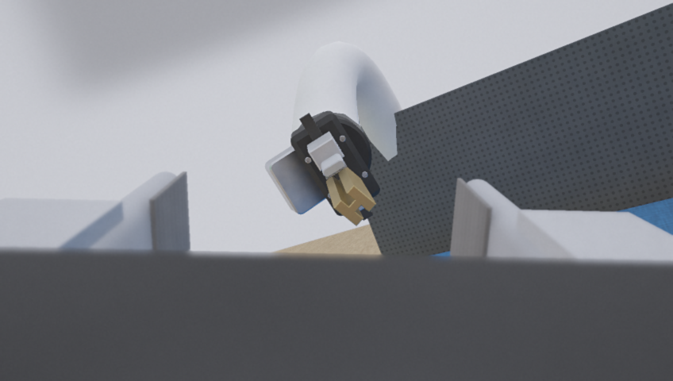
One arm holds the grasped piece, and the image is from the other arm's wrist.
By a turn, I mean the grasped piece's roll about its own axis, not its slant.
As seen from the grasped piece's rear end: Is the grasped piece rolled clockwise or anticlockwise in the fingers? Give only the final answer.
Clockwise

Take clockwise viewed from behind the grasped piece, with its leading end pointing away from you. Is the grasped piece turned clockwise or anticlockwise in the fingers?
Clockwise

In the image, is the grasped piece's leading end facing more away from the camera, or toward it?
Toward
